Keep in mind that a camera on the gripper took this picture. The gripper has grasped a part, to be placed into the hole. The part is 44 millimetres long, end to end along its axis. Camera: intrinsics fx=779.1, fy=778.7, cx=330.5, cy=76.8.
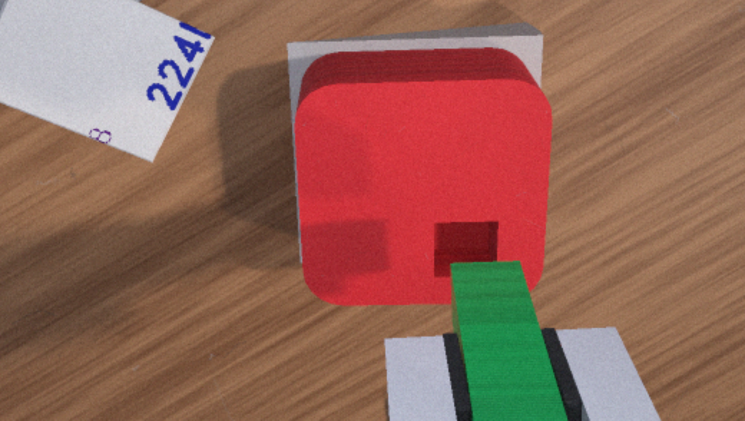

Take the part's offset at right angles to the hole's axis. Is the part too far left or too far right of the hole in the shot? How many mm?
Right, 1.6 mm

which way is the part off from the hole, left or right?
right

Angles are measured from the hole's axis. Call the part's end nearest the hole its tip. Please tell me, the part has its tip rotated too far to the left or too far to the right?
Too far to the right.

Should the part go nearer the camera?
No

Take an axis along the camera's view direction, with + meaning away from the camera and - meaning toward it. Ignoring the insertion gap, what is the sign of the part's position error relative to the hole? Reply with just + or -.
-

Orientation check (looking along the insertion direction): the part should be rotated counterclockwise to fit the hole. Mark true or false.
False
